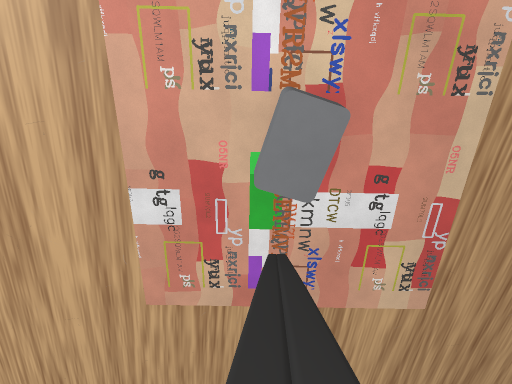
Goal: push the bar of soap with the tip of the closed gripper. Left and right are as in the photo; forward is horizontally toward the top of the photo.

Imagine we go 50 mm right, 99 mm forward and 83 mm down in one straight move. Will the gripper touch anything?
No
